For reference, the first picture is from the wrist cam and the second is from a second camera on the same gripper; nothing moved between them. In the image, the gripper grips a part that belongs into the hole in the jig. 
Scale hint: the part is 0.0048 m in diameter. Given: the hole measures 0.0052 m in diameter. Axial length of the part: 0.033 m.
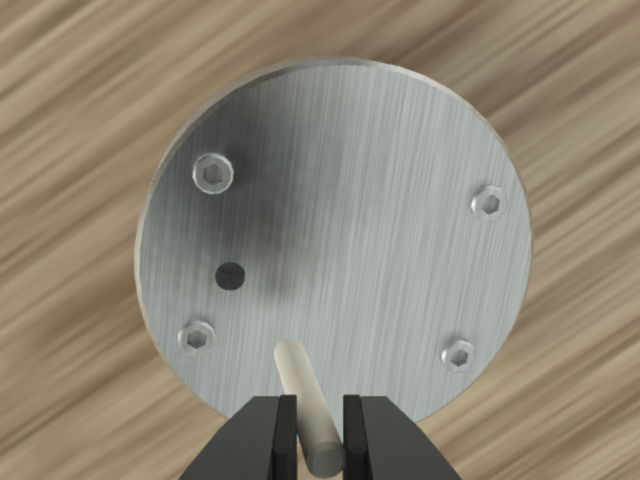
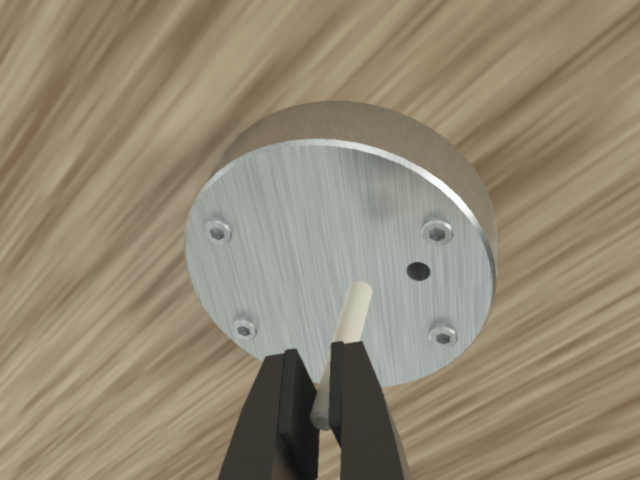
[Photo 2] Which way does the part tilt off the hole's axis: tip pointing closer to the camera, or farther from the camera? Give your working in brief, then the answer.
If it were straight, the part would be seen about 41° from end-on
It's seen about 44° from end-on
Its tail end leans 44 - 41 = 3° farther from the camera, so its tip points closer to the camera
Final answer: Closer
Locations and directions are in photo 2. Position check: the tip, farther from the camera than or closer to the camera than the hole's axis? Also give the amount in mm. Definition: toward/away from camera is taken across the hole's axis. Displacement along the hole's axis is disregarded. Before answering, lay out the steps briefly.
Photo 2: tip at [360, 287], hole at [418, 271]
Photo 1: tip at [288, 350], hole at [230, 276]
Let g be the gap along the axis, d the offset away from photo 2's camera, and s the offset to the right in photo 2
s ≈ -10.8 mm
In photo 2 it looks 4.9 mm out along the axis: 0.63 g + 0.77 d + 0.04 s = 4.9
In photo 1 it looks 12.2 mm out along the axis: 0.33 g - 0.88 d - 0.36 s = 12.2
Solving: g = 13.7 mm, d = -4.3 mm
Final answer: 4.3 mm closer
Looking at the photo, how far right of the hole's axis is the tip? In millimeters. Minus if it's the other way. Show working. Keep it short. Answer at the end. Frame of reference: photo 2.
Tip at [360, 287], hole at [418, 271]
Gap along the axis ≈ 13.8 mm
Pushed straight in, it lands at [370, 245]
Its miss has a component of 51.5 px left
Scale that way ≈ 4.75 px/mm
Offset = 51.5 / 4.75 = 10.8 mm
Final answer: -10.8
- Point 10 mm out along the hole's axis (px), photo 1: [231, 297]
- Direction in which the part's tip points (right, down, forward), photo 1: [-0.18, -0.24, 0.95]
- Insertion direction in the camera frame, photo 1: [-0.14, -0.28, 0.95]
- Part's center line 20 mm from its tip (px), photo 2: [339, 364]
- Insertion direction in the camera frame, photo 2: [0.20, -0.59, 0.78]
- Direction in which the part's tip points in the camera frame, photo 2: [0.23, -0.62, 0.75]
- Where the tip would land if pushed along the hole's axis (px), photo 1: [281, 317]
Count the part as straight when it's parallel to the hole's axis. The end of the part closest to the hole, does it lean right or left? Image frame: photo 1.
It leans left.
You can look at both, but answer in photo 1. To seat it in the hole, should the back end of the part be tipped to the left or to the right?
left
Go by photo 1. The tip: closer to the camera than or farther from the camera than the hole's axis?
Farther
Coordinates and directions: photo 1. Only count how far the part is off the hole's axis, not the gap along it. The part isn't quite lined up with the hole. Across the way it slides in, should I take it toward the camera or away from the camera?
toward
